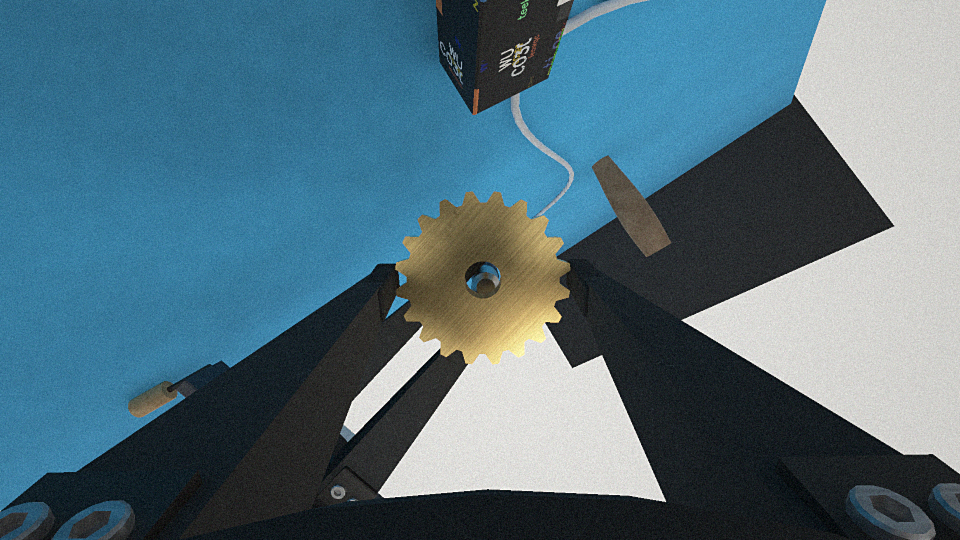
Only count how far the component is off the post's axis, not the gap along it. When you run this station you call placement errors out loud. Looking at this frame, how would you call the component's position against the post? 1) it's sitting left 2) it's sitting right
1
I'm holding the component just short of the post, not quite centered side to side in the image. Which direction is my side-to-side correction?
Rightward.
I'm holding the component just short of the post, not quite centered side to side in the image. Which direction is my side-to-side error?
Leftward.
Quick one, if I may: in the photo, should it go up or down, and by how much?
Down, 4.6 mm
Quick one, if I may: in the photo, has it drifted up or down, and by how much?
Up, 4.6 mm
